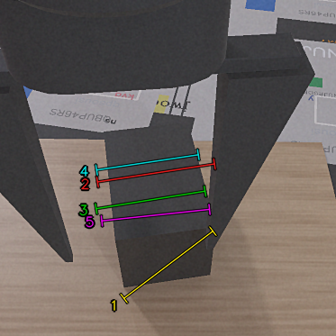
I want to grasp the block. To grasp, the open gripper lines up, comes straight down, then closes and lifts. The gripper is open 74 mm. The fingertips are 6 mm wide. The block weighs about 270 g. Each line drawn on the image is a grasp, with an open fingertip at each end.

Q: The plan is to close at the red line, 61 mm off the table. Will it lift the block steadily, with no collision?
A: No.
